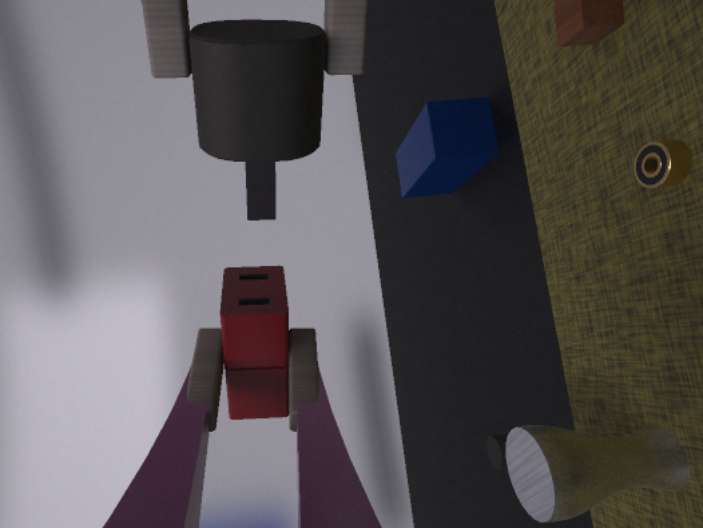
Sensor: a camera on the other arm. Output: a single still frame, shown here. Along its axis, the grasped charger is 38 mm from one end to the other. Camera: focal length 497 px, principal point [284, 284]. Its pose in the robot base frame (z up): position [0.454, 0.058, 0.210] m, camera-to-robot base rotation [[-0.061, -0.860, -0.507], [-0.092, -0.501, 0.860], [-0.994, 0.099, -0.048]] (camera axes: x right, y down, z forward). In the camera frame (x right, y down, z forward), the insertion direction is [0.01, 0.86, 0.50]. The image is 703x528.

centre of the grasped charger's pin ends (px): [261, 206]
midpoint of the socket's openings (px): [254, 288]
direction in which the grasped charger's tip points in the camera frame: [-0.01, 0.81, 0.59]
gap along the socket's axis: 24.5 mm
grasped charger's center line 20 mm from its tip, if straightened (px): [258, 118]
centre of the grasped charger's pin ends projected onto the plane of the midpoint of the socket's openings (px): [264, 294]
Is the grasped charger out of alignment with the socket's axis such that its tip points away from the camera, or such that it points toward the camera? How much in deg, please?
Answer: 6° away
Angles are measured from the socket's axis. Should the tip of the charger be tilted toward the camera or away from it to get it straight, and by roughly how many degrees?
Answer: Toward the camera, 6°
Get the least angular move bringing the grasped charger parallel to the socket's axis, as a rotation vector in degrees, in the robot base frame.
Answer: [0, -1, 6]
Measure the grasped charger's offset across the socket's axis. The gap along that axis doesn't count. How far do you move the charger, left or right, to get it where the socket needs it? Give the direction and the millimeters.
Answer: 2.6 mm left
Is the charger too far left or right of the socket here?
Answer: right
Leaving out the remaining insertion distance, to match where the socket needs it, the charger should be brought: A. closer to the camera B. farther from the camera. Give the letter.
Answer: B
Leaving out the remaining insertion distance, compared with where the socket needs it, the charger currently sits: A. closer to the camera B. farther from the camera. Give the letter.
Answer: A
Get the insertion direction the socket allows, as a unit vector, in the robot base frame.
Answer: [-1.00, 0.00, 0.05]
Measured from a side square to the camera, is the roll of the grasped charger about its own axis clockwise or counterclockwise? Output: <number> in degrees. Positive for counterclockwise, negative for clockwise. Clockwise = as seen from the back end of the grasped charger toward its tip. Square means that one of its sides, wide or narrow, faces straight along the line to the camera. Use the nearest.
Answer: 0
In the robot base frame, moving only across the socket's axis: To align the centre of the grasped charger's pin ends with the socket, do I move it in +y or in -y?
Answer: +y
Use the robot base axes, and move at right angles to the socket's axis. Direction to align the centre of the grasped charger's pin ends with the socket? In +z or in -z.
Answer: +z
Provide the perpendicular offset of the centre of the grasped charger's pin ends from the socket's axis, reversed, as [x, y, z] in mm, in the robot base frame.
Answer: [0.1, 3.4, 2.5]
